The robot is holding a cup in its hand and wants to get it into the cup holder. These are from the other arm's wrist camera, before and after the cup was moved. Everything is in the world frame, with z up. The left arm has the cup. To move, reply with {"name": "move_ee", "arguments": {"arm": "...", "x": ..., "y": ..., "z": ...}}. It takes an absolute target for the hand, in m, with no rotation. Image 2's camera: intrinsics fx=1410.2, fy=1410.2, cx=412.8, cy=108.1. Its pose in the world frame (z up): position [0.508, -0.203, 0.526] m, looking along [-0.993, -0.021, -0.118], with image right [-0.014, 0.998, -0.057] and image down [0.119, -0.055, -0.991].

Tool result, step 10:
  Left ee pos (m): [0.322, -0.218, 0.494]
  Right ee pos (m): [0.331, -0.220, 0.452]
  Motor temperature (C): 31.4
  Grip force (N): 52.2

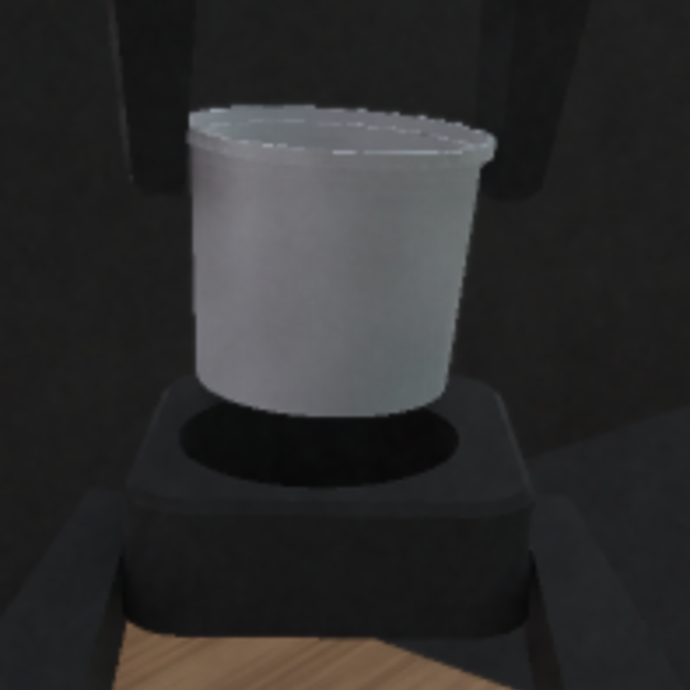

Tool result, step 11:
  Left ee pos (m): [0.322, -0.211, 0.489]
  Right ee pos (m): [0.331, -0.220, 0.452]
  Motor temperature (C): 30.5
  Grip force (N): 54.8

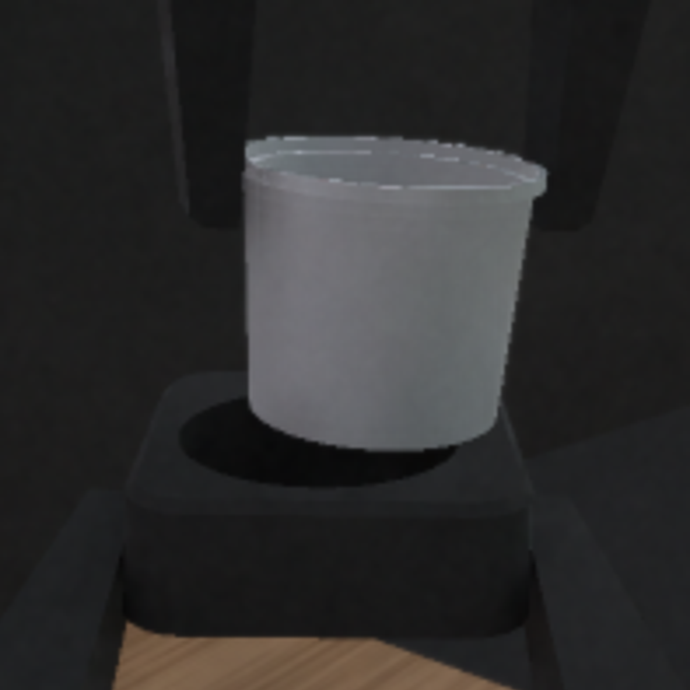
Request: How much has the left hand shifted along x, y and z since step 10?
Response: [0.000, 0.007, -0.005]

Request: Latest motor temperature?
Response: 30.5 C
